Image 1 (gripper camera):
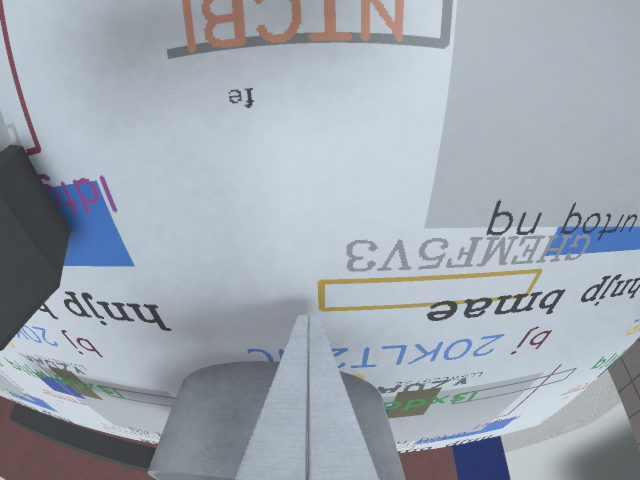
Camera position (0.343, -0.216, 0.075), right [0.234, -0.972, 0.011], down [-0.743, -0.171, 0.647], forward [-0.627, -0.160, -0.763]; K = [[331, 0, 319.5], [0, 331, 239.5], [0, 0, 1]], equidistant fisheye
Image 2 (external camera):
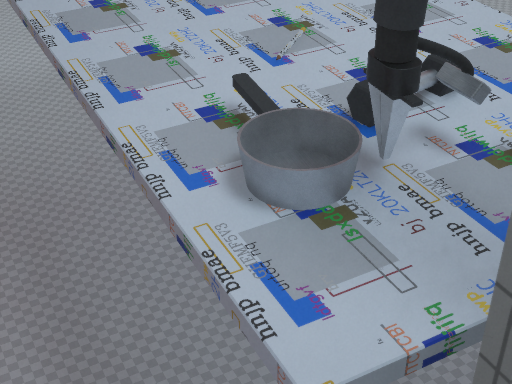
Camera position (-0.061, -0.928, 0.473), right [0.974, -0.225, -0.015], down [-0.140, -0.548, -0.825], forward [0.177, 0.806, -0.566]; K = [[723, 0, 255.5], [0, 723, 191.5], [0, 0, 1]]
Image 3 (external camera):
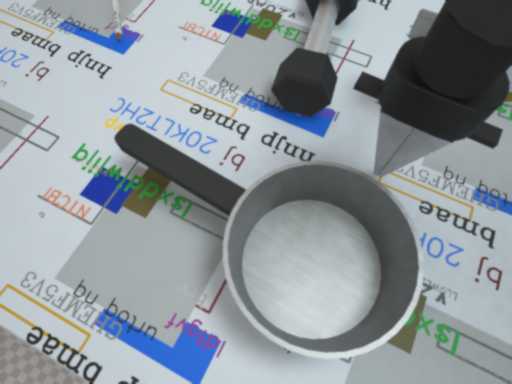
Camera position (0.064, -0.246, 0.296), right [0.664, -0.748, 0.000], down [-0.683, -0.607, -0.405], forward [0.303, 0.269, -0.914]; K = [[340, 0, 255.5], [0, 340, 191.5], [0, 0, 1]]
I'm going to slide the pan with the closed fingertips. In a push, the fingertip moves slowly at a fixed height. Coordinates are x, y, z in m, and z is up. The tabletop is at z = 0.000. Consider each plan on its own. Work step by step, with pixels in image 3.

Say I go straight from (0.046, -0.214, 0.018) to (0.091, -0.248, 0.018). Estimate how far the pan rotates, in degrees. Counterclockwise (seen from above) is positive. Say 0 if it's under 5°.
Center of mass: (305, 254)
Path: (208, 331) to (280, 316)
Looking along the push, its line passes 0.043 m right of the center of mass.
Pushing on the right turns it counterclockwise.
Answer: 20

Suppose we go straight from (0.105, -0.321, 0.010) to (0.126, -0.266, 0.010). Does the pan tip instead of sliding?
Center of mass: (305, 254)
Path: (367, 371) to (324, 298)
The push is 0.010 m up, and the edge of the base is 0.055 m past the center of mass.
Tipping takes table friction over about 5.5, and most tables have less.
Answer: No.
